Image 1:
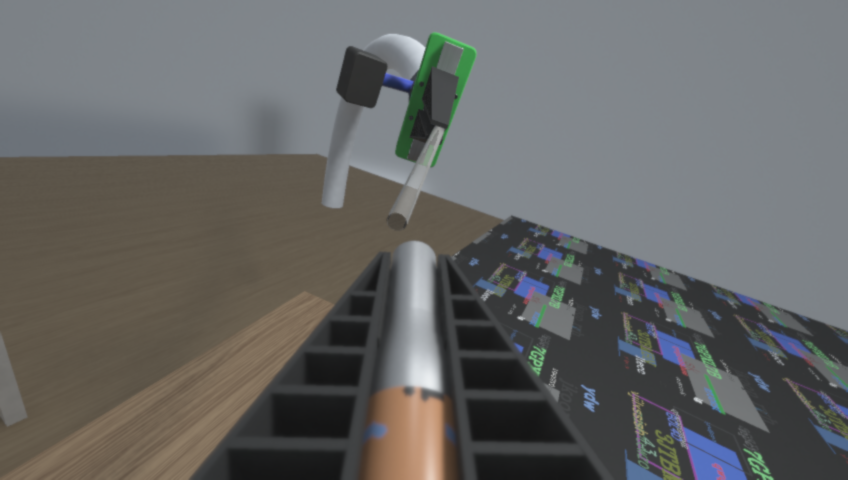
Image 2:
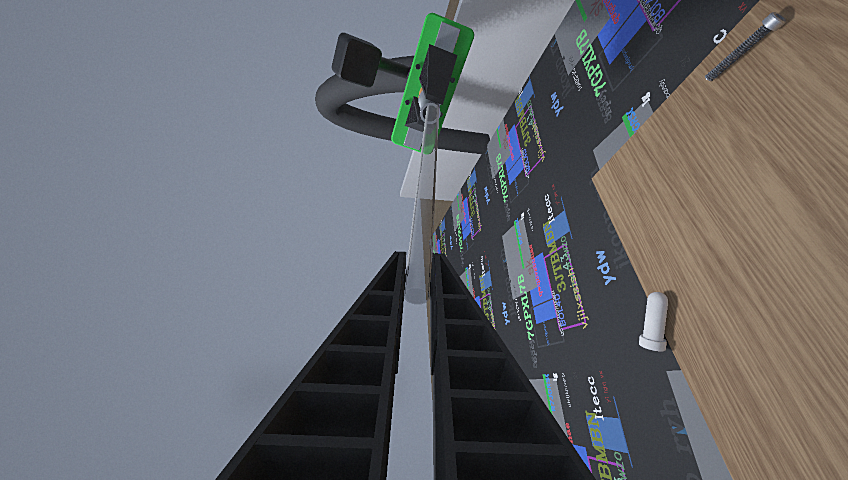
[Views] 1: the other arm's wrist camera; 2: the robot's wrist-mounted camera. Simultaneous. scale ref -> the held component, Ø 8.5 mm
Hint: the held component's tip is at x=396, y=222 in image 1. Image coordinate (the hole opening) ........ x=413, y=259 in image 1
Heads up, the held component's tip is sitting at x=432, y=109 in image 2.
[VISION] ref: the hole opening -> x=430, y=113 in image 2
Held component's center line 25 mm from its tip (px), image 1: x=408, y=196
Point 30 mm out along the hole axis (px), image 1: x=415, y=217
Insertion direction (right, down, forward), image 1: [0.01, 0.54, -0.84]
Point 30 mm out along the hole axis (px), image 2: x=430, y=123
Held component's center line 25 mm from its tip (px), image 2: x=431, y=124
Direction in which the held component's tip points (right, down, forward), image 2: [0.05, -0.66, 0.75]
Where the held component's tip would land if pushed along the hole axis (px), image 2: x=432, y=103
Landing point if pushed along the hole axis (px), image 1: x=392, y=255

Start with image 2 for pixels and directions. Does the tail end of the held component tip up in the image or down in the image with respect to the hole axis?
Down

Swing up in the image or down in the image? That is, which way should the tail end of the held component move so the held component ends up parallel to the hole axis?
Up

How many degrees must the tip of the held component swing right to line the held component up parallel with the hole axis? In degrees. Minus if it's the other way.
-3

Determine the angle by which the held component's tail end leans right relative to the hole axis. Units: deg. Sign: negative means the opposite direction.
-3

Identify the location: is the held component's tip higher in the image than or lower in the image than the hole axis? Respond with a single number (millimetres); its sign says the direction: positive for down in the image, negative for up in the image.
-7.3
